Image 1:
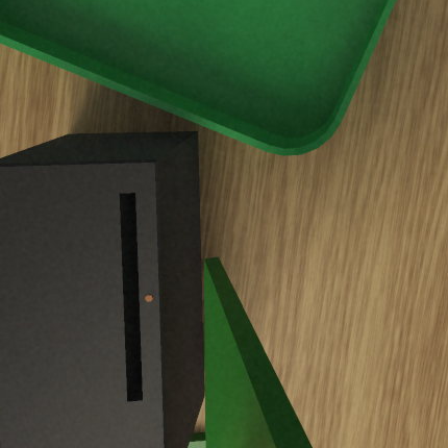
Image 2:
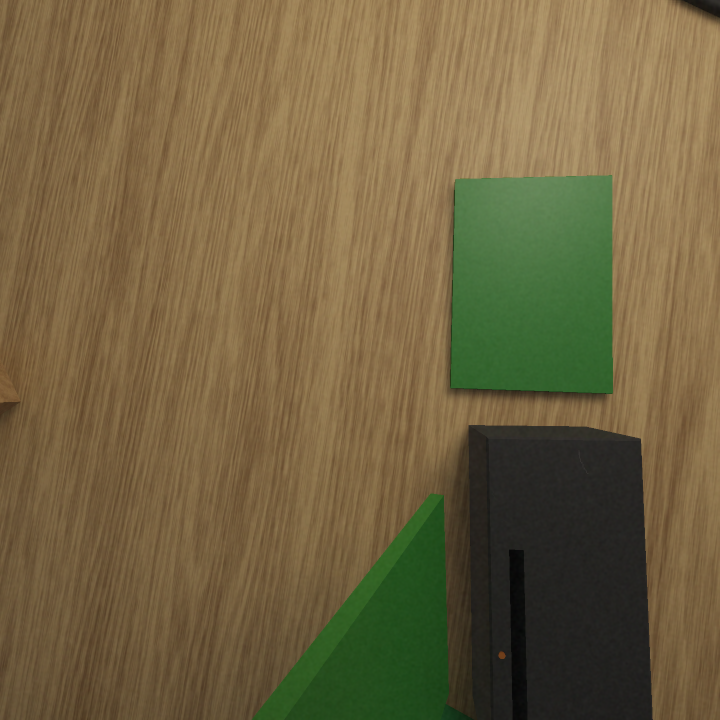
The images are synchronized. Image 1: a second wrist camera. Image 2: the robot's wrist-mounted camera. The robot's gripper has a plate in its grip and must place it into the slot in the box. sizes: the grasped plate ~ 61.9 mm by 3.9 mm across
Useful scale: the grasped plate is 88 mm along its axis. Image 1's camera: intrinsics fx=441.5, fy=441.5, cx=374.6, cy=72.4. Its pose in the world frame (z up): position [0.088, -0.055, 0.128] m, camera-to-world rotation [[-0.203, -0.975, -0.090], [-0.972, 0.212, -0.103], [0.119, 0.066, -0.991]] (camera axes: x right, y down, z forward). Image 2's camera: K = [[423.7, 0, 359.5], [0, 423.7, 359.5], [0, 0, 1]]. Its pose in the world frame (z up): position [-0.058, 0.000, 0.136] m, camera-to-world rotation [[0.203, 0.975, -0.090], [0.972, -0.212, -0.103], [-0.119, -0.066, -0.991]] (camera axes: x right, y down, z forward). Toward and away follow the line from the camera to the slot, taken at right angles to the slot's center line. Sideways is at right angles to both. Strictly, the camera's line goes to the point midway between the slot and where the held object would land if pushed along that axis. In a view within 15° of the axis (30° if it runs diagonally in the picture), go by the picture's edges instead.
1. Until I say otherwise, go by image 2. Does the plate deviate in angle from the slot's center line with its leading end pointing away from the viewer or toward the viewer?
toward
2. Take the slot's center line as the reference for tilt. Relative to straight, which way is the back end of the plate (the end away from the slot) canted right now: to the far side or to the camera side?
Far side
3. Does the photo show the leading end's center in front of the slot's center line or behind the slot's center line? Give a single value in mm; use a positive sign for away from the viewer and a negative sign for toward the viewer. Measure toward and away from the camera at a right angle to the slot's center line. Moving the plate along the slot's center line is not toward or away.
-24.9
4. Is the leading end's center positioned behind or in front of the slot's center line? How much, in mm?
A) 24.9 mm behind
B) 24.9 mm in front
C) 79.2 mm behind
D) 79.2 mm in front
B
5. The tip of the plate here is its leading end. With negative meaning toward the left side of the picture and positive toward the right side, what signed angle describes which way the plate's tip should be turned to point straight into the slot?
-22°
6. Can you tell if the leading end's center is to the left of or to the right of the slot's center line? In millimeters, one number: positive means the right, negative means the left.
-17.4
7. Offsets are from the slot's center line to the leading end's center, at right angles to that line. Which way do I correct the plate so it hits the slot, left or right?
right
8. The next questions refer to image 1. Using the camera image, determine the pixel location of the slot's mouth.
(131, 298)
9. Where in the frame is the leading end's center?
(212, 369)
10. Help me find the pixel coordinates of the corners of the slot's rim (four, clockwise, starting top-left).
(119, 193), (135, 192), (142, 400), (127, 401)
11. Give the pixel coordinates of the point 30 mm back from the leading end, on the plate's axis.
(228, 435)
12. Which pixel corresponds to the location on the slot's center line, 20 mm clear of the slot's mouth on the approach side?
(96, 345)
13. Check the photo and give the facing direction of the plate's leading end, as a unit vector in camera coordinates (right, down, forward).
[-0.45, 0.10, 0.89]
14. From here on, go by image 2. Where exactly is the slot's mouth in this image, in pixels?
(518, 656)
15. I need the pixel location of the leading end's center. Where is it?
(440, 594)
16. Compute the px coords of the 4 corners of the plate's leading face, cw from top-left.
(430, 492), (443, 494), (449, 693), (436, 688)
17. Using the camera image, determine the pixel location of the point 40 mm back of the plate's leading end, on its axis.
(387, 705)
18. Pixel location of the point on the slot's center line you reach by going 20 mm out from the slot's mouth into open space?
(538, 705)
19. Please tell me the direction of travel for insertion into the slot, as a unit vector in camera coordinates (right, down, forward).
[0.12, 0.07, 0.99]
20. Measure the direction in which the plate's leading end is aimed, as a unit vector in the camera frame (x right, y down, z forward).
[0.45, -0.10, 0.89]
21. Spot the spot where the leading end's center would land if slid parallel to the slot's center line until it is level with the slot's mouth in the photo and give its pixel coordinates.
(438, 585)
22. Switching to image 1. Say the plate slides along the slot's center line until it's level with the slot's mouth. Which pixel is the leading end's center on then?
(216, 355)
